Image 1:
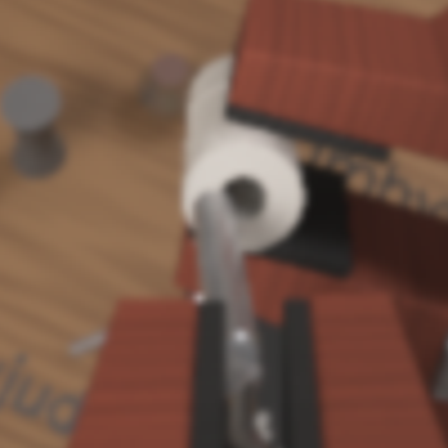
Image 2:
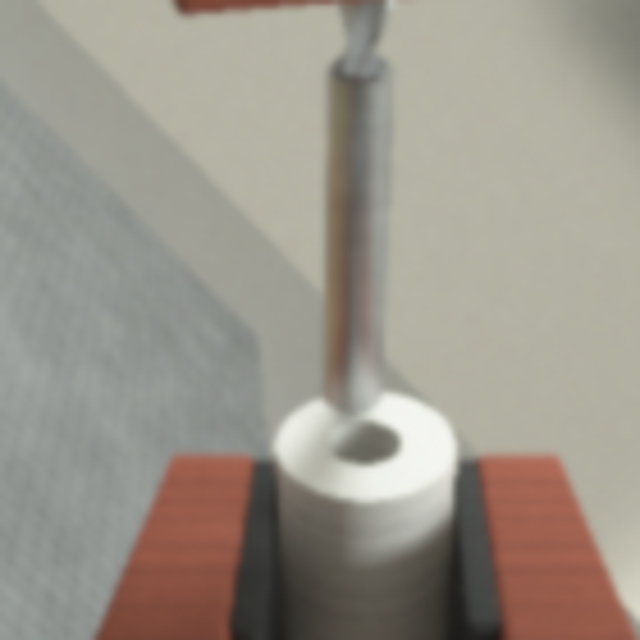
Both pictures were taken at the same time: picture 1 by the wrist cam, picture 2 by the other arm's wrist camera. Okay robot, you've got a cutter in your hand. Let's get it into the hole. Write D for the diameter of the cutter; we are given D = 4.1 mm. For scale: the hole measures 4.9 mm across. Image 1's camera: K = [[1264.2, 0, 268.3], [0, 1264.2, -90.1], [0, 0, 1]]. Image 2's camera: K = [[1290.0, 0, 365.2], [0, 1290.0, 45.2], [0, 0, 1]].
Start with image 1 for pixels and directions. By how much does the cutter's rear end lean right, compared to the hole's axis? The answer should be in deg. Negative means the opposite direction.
4.3
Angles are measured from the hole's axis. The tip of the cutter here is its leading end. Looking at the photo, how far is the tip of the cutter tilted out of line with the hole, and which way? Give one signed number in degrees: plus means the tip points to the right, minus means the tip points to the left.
-4.3°
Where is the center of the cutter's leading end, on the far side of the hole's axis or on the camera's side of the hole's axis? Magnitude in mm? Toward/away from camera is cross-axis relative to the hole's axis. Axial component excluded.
Far side, 0.1 mm
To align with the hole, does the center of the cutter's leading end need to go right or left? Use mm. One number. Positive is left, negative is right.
-2.9
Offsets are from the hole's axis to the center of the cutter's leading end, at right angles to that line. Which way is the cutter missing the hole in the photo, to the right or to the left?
It's missing it to the left.
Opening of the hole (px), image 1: (242, 198)
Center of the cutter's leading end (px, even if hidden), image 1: (212, 206)
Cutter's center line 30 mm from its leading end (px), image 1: (240, 400)
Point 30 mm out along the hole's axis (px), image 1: (248, 389)
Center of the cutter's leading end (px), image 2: (352, 399)
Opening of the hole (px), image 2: (365, 442)
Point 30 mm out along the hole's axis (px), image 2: (365, 4)
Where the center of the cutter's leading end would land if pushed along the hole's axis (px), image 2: (352, 417)
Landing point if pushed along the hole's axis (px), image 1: (213, 199)
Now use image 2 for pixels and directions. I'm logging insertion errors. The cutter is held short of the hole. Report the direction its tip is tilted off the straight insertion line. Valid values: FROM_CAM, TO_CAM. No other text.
FROM_CAM
